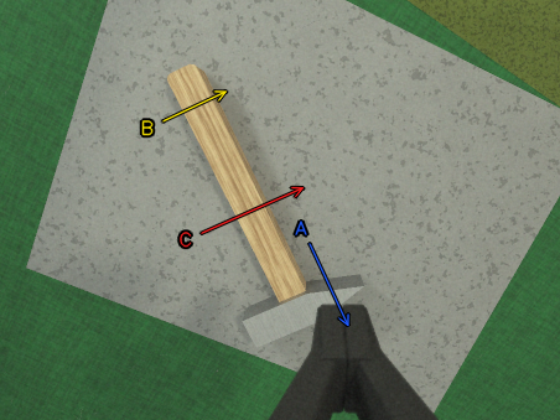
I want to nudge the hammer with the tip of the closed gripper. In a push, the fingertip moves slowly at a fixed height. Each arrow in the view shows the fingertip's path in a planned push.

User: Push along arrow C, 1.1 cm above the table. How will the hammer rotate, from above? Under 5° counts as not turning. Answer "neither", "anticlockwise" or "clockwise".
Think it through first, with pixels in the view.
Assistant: The push goes from [201, 233] to [302, 188].
In the view, it goes mostly right.
The center of mass is at [290, 295].
The push's line passes above the center of mass.
Pushing right, above the center of mass, turns it clockwise.
Answer: clockwise
